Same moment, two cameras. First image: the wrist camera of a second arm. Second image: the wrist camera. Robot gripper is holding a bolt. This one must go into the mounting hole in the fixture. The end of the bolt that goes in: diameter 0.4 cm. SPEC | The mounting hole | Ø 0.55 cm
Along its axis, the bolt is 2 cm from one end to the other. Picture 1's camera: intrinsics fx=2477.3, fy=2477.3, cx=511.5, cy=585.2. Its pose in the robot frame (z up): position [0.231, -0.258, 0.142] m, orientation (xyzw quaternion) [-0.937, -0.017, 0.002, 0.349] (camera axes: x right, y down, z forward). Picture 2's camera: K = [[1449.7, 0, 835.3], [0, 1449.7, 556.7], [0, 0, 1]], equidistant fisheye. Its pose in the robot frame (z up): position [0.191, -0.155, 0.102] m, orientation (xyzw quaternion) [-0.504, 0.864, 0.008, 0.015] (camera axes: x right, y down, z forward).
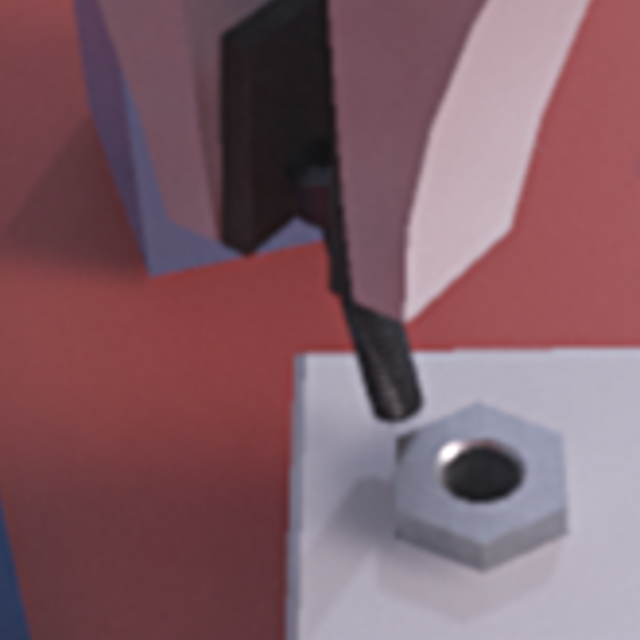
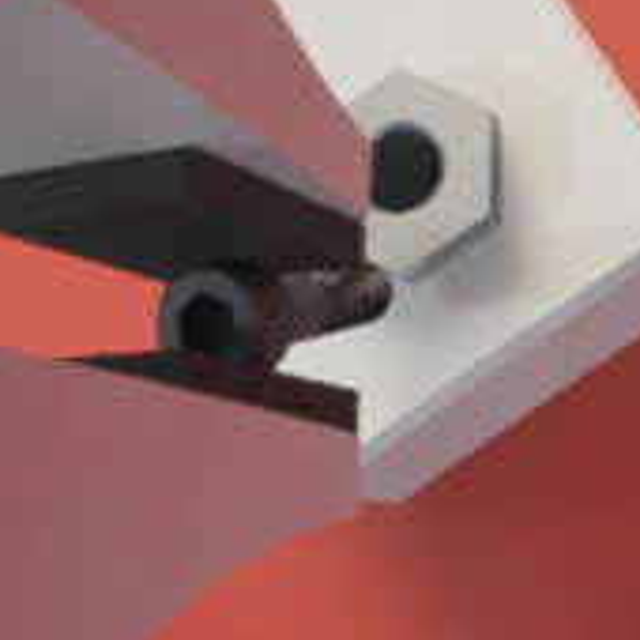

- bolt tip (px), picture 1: [398, 408]
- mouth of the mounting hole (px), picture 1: [480, 470]
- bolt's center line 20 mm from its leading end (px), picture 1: [331, 161]
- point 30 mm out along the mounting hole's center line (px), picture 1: [480, 122]
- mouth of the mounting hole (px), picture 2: [398, 169]
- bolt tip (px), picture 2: [364, 292]
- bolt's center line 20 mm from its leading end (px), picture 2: [210, 326]
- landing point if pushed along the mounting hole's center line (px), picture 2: [367, 293]
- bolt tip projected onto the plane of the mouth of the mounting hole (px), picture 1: [398, 414]
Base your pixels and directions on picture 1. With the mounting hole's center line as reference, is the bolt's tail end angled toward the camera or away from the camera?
away
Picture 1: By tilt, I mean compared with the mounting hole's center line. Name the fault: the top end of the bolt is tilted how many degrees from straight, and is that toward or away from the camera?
9.5 degrees away from the camera
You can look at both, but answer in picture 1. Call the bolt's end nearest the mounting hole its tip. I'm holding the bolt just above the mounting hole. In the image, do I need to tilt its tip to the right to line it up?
No
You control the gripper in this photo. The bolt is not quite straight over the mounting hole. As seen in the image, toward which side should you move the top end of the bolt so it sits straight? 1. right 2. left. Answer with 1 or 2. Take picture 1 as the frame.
1
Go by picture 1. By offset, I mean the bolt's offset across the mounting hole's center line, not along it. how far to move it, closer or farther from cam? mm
closer, 5.6 mm
